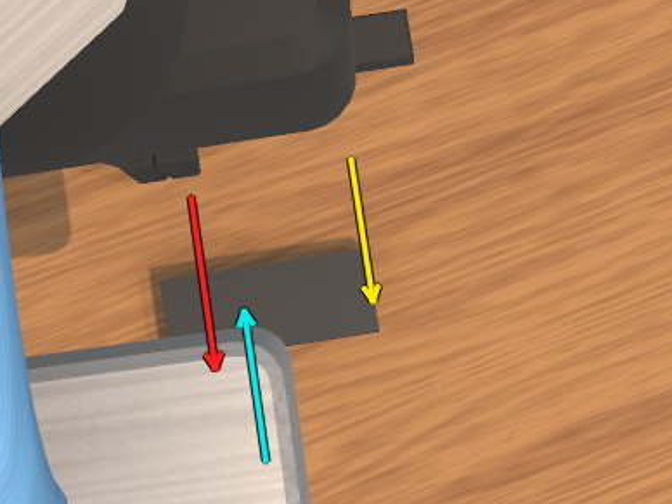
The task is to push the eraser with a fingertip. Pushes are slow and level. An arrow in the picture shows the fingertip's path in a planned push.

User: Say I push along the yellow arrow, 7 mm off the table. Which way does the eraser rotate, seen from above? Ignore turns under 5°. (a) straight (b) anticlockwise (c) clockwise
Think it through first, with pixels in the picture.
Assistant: The push goes from (351, 159) to (373, 301).
In the picture, it goes mostly down.
The center of mass is at (271, 306).
The push's line passes right of the center of mass.
Pushing down, right of the center of mass, turns it clockwise.
Answer: c
